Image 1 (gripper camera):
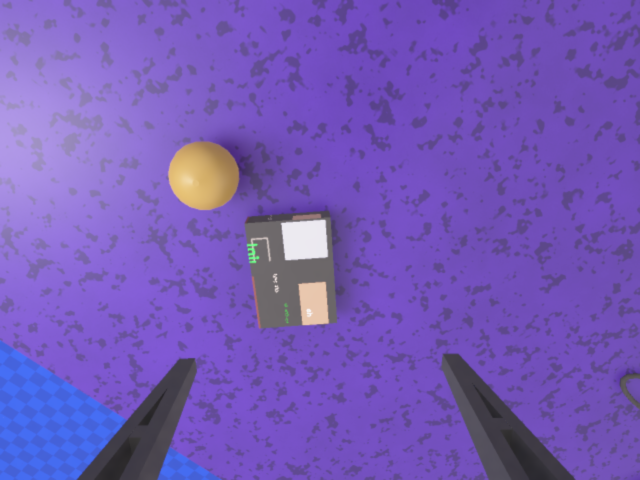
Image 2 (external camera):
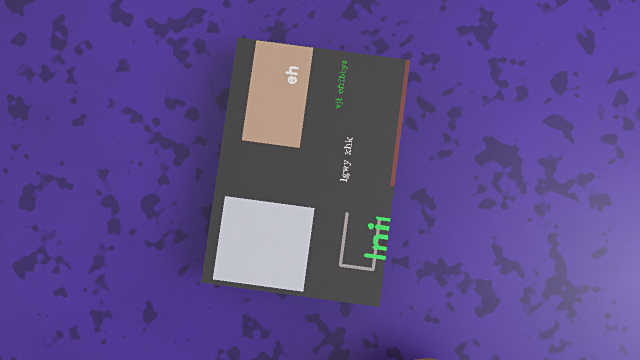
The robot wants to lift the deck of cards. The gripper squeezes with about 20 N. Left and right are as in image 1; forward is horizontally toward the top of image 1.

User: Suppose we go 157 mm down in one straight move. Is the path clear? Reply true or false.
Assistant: true
